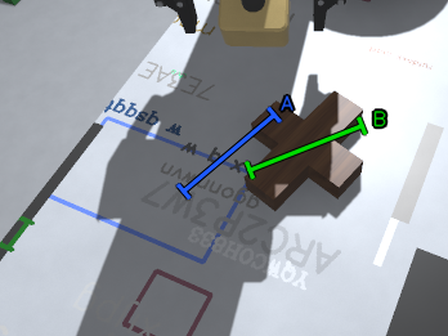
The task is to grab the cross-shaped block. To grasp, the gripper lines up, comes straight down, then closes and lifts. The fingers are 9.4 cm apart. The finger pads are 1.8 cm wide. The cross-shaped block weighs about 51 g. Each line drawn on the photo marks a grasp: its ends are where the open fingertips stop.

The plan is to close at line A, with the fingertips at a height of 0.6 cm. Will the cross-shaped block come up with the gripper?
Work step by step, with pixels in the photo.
Open fingertips: [183, 191] and [274, 114]
Way in: a finger hits the cross-shaped block at [271, 104].
Answer: No
